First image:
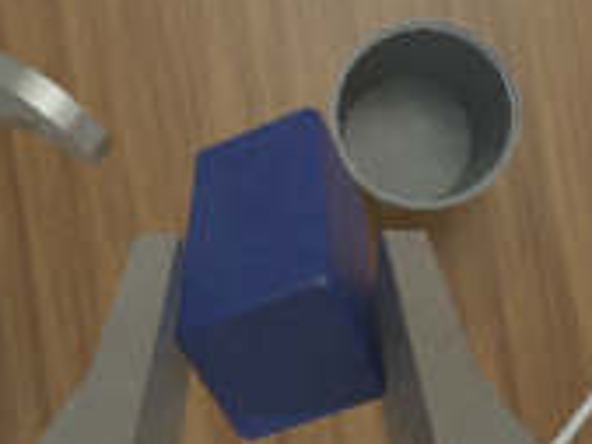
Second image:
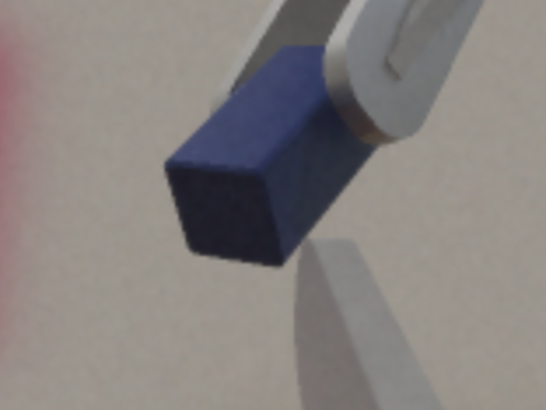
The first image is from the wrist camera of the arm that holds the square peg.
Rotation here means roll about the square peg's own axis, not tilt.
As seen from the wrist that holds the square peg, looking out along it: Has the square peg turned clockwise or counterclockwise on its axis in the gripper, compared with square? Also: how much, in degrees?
counterclockwise, 24°
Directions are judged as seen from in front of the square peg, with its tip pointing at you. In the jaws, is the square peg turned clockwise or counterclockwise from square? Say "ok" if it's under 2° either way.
clockwise
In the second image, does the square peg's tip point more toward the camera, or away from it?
toward
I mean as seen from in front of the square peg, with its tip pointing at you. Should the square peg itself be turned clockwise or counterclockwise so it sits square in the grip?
counterclockwise
